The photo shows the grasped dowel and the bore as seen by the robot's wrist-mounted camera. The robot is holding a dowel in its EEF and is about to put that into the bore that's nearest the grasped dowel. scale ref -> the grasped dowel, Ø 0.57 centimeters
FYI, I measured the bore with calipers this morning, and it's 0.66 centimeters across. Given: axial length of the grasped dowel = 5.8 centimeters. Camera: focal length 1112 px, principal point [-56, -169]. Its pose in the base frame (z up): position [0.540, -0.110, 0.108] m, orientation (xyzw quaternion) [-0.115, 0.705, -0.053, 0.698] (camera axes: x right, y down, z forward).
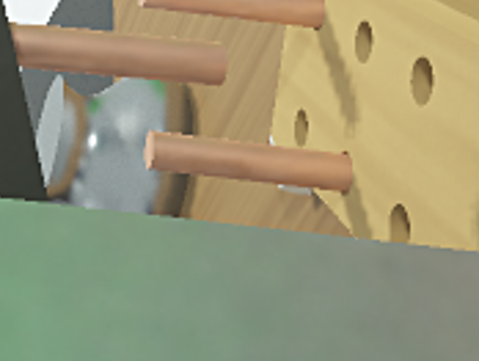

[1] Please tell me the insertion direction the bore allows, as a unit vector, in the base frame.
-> [0.00, -0.12, -0.99]

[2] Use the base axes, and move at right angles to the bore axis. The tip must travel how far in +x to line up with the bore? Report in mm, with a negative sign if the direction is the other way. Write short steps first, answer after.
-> Move down in the image ≈ -0.9 mm, along [-0.26, 0.96, -0.11]
Move away from the camera ≈ 1.5 mm, along [0.97, 0.26, -0.03]
x: -0.9 × -0.26 + 1.5 × 0.97 = 1.7 mm
So: 1.7

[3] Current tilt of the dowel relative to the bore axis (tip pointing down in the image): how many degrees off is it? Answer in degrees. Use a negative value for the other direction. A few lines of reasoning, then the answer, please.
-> Tip at [220, 64]
20 mm back along its center line: [71, 50]
If it were straight, that would be at [70, 46]
The difference has a component of 3.7 px down in the image
At about 7.75 px/mm, that's 3.7 / 7.75 = 0.5 mm
Its back end leans asin(0.5 / 20) = 1° that way, so its tip points up in the image
So: -1

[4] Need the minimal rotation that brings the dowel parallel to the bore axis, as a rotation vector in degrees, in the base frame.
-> [0, 4, 0]

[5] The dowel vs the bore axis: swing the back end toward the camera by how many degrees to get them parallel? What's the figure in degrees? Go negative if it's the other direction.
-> -4

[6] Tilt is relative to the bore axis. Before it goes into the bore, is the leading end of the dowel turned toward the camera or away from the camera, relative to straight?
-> away

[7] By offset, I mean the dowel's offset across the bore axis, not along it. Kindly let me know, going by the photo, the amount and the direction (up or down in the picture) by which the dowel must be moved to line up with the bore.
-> Up, 0.9 mm

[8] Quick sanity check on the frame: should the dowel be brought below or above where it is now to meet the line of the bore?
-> Above
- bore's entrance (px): [421, 80]
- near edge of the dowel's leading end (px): [227, 65]
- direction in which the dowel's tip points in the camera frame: [0.99, 0.11, 0.08]
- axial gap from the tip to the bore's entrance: 27.6 mm
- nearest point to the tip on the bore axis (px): [217, 56]
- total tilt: 4°
